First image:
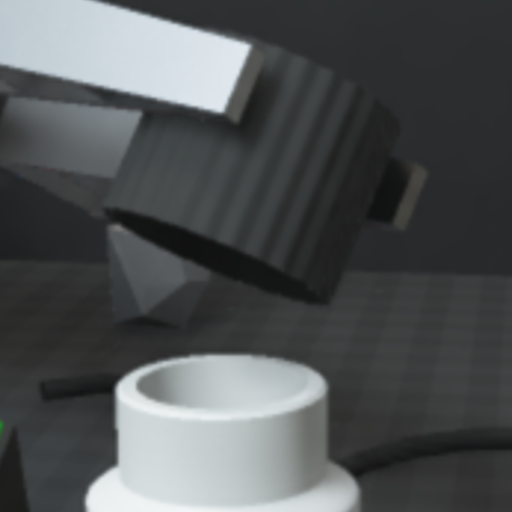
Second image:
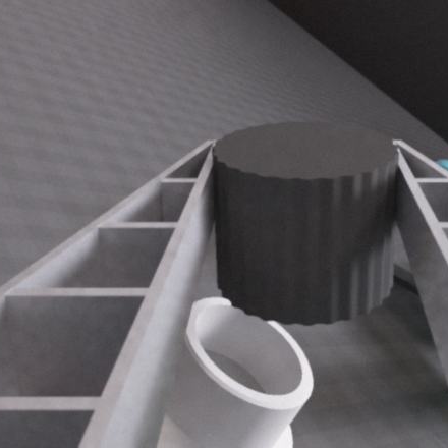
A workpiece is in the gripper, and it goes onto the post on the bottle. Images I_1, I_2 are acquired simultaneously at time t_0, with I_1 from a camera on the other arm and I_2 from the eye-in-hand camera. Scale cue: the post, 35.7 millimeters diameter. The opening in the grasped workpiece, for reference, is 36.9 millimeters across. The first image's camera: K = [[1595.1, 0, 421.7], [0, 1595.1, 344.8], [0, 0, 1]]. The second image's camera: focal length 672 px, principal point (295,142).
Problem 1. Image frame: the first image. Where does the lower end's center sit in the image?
(216,258)

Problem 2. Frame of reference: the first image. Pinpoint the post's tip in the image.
(222,382)

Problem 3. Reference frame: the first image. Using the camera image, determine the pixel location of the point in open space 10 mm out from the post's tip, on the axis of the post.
(221,326)

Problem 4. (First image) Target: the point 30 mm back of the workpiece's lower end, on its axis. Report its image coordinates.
(284,94)

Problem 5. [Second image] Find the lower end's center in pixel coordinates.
(304,276)

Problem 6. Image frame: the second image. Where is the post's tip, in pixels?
(250,347)

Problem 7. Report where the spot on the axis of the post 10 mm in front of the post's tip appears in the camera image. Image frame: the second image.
(271,315)

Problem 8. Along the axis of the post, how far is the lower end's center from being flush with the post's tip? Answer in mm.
22 mm

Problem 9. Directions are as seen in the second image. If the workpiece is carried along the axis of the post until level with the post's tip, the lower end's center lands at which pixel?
(257,347)

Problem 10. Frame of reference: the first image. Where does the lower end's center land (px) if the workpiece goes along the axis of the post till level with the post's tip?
(218,386)

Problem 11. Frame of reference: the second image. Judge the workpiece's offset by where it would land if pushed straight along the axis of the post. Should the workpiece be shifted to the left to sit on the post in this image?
Yes

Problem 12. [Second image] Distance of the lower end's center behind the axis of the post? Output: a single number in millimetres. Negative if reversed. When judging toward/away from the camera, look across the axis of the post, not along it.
2

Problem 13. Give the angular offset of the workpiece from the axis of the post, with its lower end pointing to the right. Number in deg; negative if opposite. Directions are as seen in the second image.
29

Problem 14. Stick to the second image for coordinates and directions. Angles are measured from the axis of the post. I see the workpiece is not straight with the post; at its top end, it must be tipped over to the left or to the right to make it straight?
It must be tipped to the right.
